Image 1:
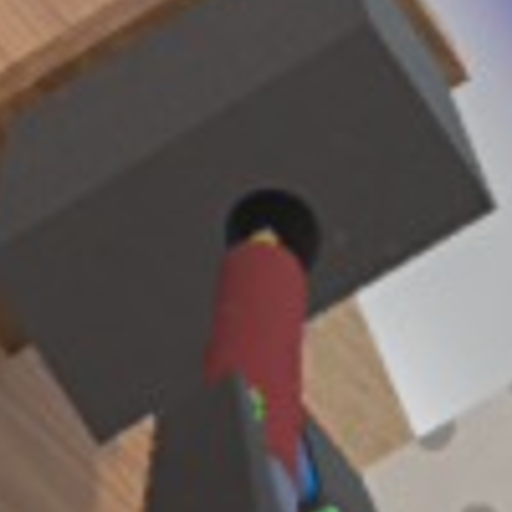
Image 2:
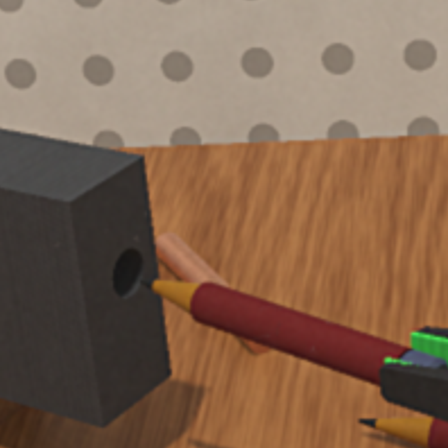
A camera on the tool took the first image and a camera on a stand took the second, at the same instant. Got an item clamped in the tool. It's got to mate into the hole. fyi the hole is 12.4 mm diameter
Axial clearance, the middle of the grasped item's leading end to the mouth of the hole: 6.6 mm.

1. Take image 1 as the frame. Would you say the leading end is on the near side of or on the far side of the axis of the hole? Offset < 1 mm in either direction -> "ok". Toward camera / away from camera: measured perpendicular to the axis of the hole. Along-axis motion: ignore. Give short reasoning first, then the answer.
Image 1: leading end at [266, 232], hole at [272, 236]
Image 2: leading end at [141, 280], hole at [128, 273]
Let g be the gap along the axis, d the offset away from image 1's camera, and s the offset to the right in image 1
s ≈ -0.7 mm
In image 1 it looks -0.4 mm out along the axis: 0.39 g + 0.92 d = -0.4
In image 2 it looks 3.5 mm out along the axis: 0.81 g + 0.58 d - 0.05 s = 3.5
Solving: g = 6.6 mm, d = -3.2 mm
Answer: near side
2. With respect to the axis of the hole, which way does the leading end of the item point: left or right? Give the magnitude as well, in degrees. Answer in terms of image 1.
right, 3°
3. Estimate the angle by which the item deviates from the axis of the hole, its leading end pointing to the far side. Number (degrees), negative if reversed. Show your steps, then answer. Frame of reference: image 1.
Leading end at [266, 232]
50 mm back along its center line: [251, 375]
If it were straight, that would be at [289, 441]
The difference has a component of 65.5 px to the near side
At about 9.96 px/mm, that's 65.5 / 9.96 = 6.6 mm
Its back end leans asin(6.6 / 50) = 8° that way, so its leading end points to the far side
Answer: 8
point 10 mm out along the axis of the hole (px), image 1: [276, 270]
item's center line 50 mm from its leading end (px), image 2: [299, 334]
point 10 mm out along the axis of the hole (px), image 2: [161, 280]
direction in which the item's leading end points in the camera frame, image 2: [-0.73, -0.28, 0.62]
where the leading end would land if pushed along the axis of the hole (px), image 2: [119, 275]
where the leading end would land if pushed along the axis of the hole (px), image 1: [264, 211]
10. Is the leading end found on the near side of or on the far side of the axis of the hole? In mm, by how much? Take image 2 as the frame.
near side, 3.2 mm
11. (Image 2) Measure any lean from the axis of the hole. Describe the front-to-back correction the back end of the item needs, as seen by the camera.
Leaning away from the camera
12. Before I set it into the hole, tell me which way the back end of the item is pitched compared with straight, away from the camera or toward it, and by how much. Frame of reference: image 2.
Toward the camera by 7°
